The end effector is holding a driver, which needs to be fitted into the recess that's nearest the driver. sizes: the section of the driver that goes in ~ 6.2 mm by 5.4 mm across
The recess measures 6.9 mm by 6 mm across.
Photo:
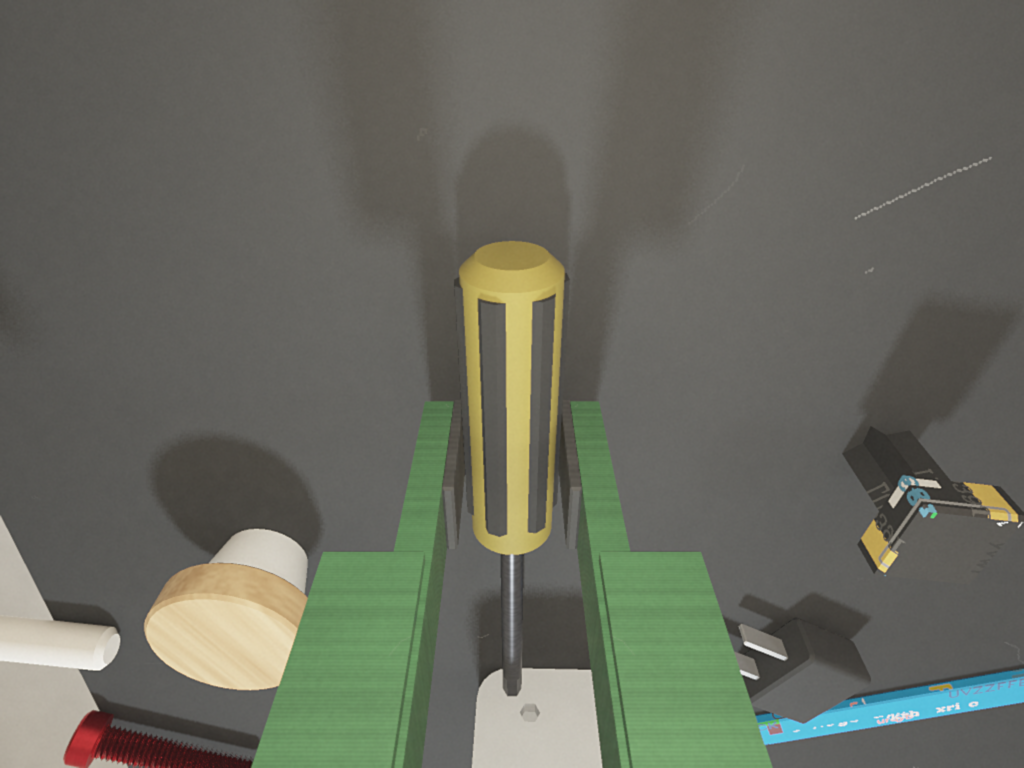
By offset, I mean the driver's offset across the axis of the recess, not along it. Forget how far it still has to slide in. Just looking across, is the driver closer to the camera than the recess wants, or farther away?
farther away
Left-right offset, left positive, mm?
6 mm
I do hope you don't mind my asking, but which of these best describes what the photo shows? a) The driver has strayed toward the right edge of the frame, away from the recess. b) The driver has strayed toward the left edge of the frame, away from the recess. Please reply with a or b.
b
